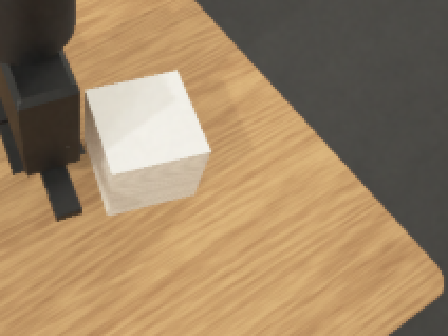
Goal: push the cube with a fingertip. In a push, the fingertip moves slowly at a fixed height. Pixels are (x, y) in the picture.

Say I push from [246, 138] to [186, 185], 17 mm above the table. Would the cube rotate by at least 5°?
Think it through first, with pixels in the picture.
In the picture, it goes mostly left.
The center of mass is at [141, 144]. Projected to the push's height, it's at [140, 151].
The push's line passes below the center of mass.
Pushing left, below the center of mass, turns it clockwise.
Answer: Yes.
